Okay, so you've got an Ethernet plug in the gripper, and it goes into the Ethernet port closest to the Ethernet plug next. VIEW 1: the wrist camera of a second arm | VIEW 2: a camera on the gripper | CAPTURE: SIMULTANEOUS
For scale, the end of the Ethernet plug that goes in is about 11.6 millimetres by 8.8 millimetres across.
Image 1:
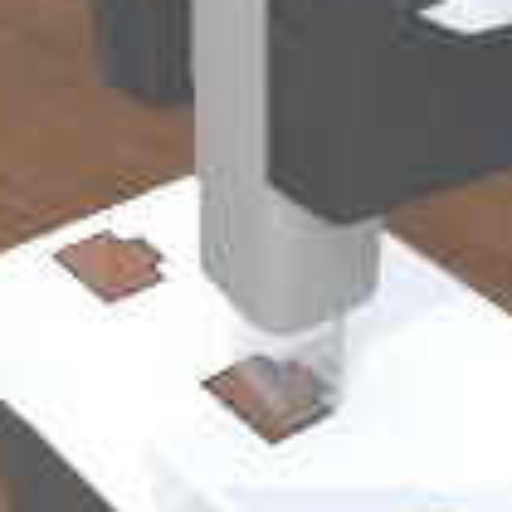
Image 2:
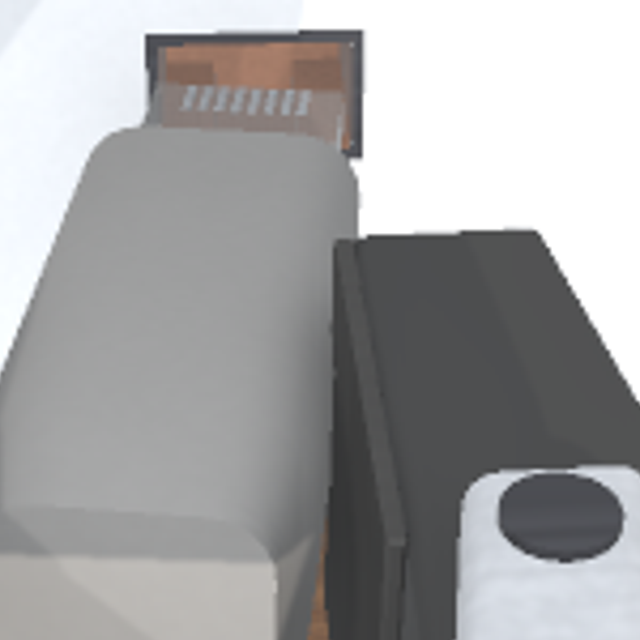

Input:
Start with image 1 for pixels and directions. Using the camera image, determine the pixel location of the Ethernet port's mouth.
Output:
(266, 397)
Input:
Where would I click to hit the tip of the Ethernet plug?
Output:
(283, 385)
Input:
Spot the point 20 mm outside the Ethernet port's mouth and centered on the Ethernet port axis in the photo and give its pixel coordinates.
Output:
(256, 240)
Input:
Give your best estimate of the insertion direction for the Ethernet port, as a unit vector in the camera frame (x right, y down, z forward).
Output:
[0.00, 0.72, 0.70]
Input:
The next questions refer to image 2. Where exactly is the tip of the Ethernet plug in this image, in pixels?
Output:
(249, 137)
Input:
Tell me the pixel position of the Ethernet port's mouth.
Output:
(255, 98)
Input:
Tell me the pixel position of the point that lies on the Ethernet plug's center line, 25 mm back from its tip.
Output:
(199, 330)
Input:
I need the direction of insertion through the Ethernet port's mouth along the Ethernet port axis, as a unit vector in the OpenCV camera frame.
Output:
[0.01, -0.63, 0.78]
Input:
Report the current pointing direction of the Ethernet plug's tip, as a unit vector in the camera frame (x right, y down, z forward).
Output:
[0.13, -0.62, 0.77]
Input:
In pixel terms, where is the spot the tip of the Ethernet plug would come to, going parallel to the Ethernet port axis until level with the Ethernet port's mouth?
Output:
(249, 131)
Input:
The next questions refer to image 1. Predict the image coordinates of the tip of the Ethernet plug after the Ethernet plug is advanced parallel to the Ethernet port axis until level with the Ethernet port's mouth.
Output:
(284, 391)
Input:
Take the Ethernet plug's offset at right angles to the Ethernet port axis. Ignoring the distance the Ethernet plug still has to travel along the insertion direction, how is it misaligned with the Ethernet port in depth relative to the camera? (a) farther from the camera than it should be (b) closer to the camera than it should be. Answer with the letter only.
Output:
a
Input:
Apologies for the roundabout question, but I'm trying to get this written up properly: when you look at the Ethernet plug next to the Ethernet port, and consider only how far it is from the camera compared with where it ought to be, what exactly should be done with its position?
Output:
Move it closer to the camera
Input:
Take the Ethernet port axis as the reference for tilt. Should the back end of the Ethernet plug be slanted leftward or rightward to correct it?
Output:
It should be slanted leftward.
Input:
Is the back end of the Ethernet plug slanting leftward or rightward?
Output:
It slants rightward.
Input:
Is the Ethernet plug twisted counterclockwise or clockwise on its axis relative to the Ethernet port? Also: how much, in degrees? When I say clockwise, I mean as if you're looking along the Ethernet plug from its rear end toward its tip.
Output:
2 degrees clockwise
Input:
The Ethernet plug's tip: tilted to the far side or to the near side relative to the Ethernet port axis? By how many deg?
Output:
6 degrees to the far side
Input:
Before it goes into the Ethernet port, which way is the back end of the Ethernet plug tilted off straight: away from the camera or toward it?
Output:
The back end is tilted 6° toward the camera.
